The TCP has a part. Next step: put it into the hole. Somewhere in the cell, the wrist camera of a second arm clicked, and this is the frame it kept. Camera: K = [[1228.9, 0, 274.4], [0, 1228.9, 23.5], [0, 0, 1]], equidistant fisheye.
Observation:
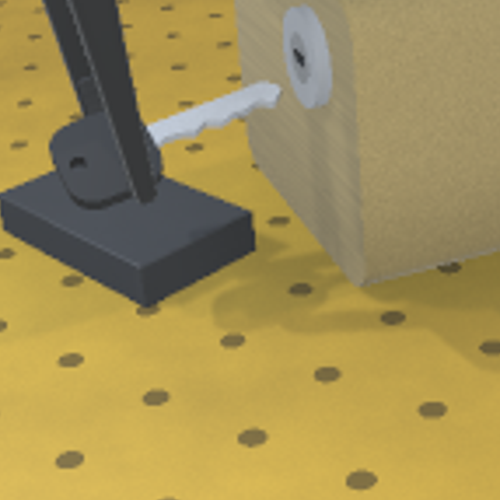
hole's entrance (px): (299, 58)
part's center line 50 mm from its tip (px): (87, 165)
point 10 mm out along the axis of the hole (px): (260, 65)
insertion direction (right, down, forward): [0.94, -0.17, 0.28]
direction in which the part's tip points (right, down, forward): [0.88, -0.33, 0.34]
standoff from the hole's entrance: 6.1 mm
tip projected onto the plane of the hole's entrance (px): (302, 85)
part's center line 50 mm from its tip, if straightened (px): (75, 129)
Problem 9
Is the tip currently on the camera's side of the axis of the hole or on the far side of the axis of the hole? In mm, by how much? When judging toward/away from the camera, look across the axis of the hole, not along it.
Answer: Can't tell exactly from this view: somewhere between 3.0 mm to the camera's side and 10.0 mm to the far side. I'd look again from closer, or from another side.
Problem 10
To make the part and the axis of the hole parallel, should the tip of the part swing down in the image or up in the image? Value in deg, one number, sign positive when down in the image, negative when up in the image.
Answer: +10
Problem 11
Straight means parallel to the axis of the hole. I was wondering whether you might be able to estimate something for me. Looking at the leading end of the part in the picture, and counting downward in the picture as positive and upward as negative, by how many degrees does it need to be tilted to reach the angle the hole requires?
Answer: +10°
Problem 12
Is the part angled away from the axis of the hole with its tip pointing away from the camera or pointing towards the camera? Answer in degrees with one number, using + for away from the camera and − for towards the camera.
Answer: +3
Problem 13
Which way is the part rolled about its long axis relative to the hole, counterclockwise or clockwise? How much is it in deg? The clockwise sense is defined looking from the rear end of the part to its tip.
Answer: Unclear from this view: somewhere between 66 degrees clockwise and 8 degrees clockwise. I'd look again from closer, or from another side.
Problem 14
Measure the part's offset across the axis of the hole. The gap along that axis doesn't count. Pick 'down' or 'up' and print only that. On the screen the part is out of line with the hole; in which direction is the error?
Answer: down
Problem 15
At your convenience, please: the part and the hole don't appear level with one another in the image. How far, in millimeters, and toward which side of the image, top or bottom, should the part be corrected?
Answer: Toward the top, 6.7 mm
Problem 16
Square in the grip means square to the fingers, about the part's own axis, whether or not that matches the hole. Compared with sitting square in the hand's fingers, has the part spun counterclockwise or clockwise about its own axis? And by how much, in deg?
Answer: Hard to tell from this view: somewhere between 47 degrees clockwise and 11 degrees counterclockwise. I'd look again from closer, or from another side.
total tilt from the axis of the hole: 10 degrees
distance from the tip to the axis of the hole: 7.0 mm
